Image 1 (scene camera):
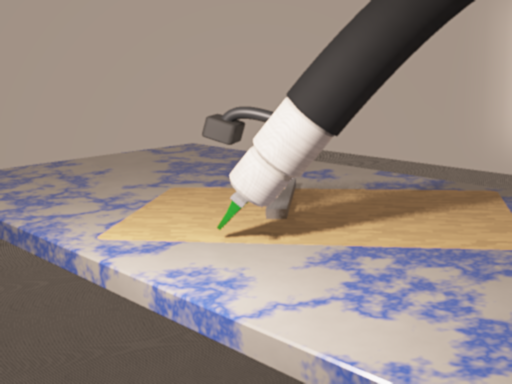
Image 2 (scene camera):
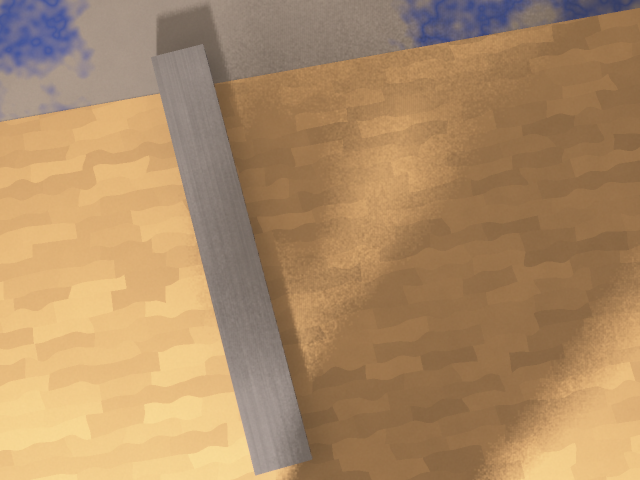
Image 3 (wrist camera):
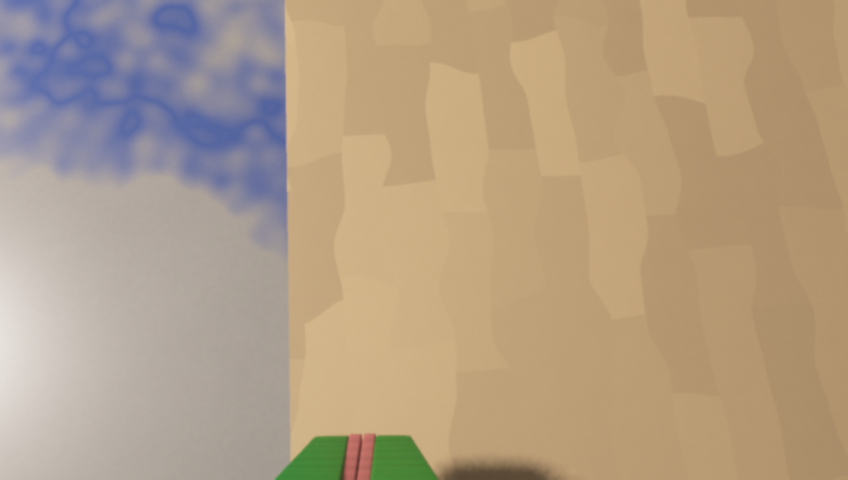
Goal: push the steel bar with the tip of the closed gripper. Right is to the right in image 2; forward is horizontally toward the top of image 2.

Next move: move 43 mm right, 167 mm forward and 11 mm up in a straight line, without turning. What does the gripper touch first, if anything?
Nothing
